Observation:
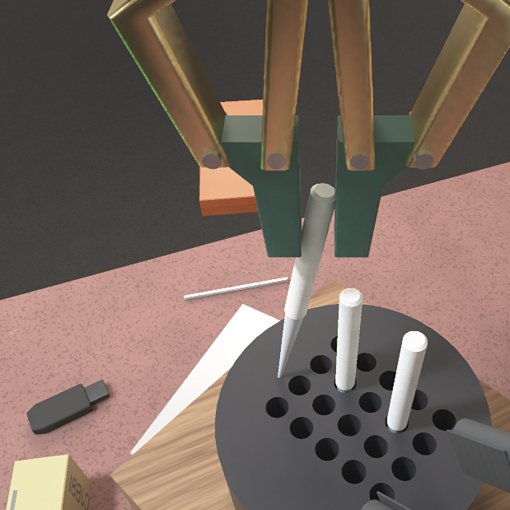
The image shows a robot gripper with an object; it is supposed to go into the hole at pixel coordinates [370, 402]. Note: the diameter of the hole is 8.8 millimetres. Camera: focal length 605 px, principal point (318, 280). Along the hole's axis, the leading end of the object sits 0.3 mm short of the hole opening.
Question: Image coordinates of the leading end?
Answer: (279, 376)
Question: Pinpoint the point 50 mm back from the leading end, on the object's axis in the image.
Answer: (297, 300)
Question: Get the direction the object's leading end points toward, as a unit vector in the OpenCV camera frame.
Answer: [-0.17, 0.62, 0.76]
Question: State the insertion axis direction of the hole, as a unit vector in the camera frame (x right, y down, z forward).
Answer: [0.00, 0.63, 0.78]
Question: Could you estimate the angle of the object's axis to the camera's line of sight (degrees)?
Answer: 30 degrees
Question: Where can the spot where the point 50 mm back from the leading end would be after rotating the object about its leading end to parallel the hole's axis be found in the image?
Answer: (271, 299)
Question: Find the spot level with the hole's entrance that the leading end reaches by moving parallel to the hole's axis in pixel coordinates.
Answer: (279, 376)
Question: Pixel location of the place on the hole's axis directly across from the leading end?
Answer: (370, 401)
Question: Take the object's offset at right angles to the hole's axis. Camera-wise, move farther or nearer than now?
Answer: Nearer
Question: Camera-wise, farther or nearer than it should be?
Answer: Farther
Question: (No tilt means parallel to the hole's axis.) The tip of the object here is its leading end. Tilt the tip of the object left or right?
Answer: Right
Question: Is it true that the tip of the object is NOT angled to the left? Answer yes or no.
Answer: no
